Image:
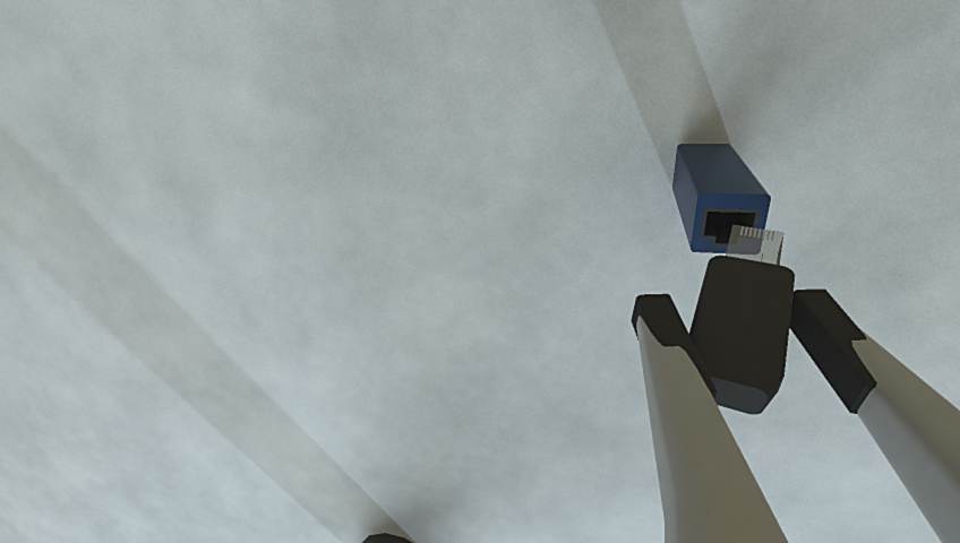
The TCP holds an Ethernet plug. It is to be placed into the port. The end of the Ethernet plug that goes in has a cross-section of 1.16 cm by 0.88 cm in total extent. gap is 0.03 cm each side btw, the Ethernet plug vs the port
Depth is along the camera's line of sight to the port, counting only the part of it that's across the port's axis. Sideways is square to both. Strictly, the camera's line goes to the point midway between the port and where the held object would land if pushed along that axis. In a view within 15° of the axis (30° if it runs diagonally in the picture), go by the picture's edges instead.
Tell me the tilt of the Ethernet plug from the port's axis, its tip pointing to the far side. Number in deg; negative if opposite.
-6
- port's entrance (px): (729, 224)
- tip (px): (755, 238)
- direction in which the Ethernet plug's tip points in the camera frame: [0.44, -0.66, 0.62]
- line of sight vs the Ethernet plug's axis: 38 degrees
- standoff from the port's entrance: 11.4 mm
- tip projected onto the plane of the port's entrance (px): (745, 221)
